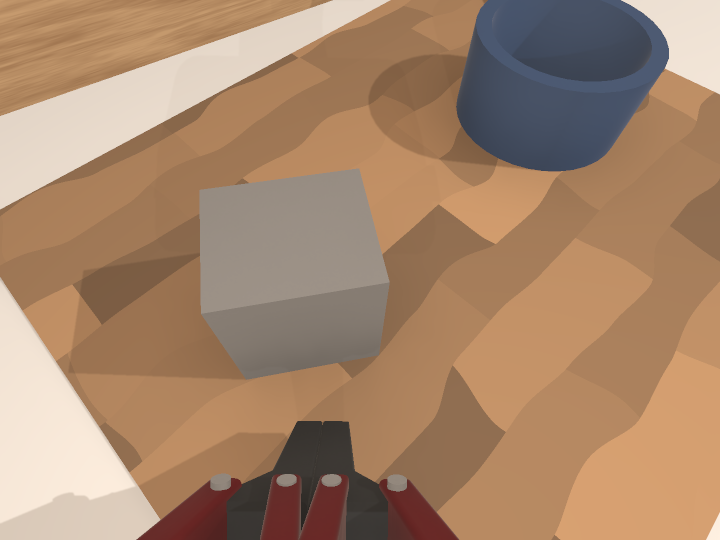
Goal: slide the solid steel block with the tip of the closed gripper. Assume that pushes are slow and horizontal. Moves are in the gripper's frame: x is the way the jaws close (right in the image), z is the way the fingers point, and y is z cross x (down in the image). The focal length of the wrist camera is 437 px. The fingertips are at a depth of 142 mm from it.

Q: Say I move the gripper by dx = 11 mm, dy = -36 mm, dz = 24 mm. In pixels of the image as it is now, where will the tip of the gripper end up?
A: [357, 327]

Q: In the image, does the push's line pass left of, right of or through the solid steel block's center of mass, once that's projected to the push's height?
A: Right of it

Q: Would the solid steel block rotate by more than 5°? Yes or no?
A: Yes

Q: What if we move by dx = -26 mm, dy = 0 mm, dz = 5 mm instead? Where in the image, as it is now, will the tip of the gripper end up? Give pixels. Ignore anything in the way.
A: [246, 442]

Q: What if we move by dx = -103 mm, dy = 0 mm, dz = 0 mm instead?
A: [3, 447]
